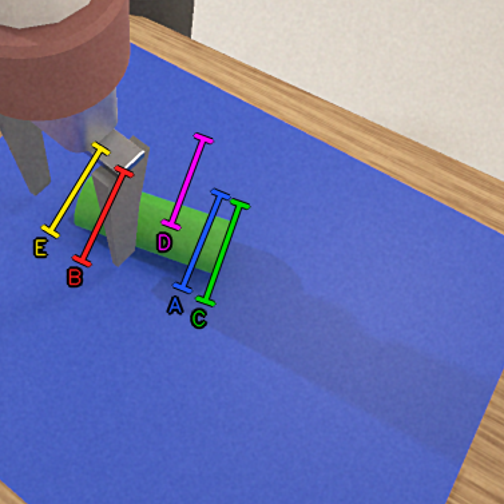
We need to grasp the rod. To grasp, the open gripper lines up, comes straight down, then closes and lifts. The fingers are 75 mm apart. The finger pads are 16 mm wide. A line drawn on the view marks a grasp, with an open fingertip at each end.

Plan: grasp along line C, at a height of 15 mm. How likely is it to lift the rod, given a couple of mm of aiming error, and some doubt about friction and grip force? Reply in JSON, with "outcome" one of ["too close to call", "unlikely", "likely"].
{"outcome": "likely"}
